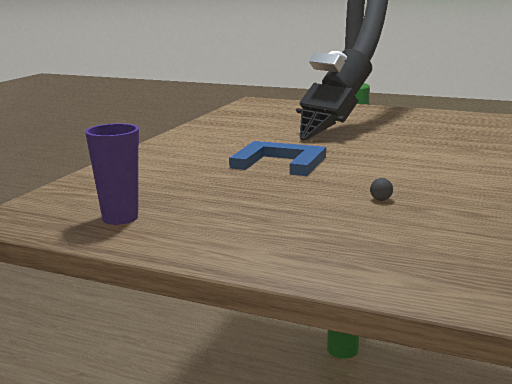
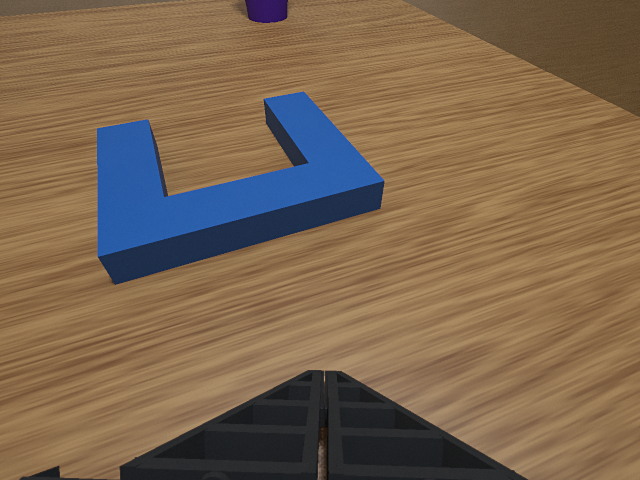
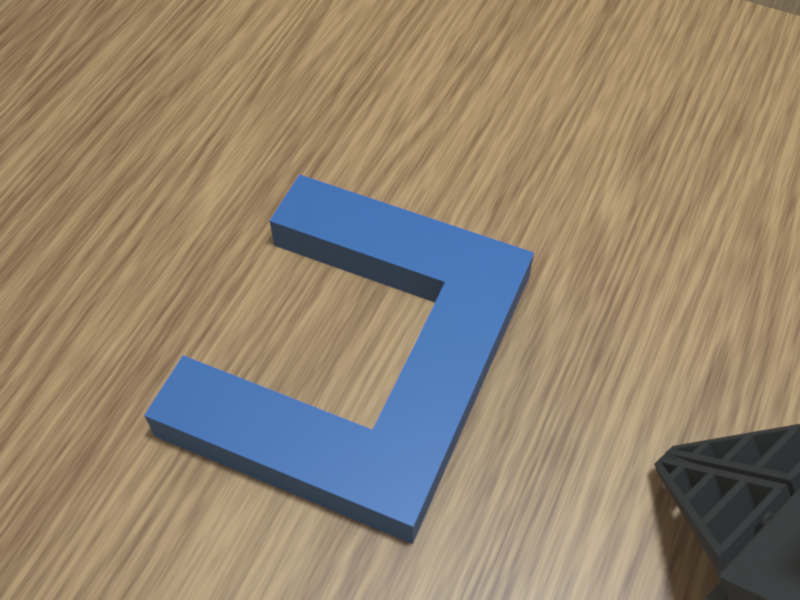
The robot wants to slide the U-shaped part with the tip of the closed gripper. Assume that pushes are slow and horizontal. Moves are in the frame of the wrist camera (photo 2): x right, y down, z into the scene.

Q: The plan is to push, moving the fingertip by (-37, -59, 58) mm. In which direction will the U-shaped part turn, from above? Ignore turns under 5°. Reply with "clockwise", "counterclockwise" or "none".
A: none

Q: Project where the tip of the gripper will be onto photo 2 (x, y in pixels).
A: (246, 210)

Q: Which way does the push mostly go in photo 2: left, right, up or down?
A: up

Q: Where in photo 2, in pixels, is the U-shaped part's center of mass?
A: (235, 176)

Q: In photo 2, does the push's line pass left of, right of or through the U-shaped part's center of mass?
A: Through it

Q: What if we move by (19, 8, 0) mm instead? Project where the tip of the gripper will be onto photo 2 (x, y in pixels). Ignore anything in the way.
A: (383, 403)

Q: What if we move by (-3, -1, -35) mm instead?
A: (314, 430)

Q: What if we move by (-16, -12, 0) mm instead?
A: (275, 342)

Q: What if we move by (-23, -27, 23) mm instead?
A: (264, 287)
